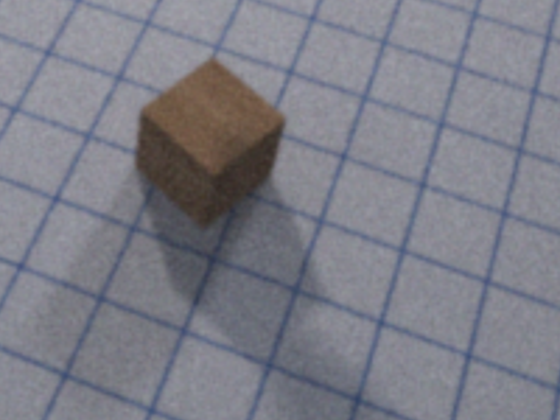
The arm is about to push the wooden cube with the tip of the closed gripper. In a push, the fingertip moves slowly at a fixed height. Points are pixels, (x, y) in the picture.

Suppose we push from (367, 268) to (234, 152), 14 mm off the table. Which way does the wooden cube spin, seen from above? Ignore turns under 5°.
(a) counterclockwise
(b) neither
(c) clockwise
b
